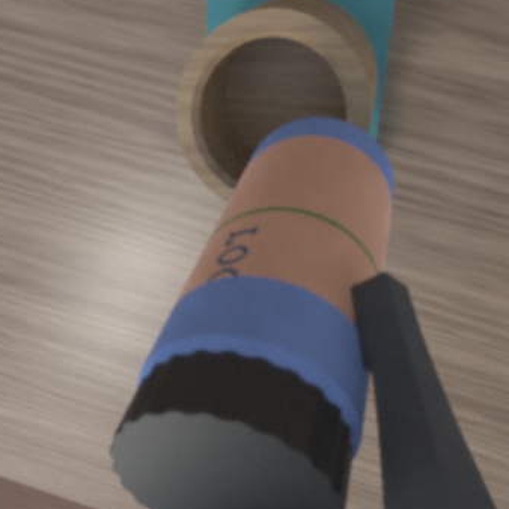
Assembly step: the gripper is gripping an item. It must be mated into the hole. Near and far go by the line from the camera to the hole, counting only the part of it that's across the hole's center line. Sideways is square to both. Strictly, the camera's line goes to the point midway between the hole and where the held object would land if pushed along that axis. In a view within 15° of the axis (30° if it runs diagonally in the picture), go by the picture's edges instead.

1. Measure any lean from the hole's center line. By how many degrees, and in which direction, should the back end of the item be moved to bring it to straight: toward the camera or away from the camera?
8.3°, toward the camera

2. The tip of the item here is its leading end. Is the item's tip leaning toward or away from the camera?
It's leaning toward the camera.

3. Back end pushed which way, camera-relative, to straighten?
Toward the camera.

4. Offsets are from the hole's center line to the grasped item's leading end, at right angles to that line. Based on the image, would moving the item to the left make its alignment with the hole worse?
No

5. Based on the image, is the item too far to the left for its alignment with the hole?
No

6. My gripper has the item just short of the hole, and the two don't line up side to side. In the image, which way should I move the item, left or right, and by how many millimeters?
Left, 19 mm

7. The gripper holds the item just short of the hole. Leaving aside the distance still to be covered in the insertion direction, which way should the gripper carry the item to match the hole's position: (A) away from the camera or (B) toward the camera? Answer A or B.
B

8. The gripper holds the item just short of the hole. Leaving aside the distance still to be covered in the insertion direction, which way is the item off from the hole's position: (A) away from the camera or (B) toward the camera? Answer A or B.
A
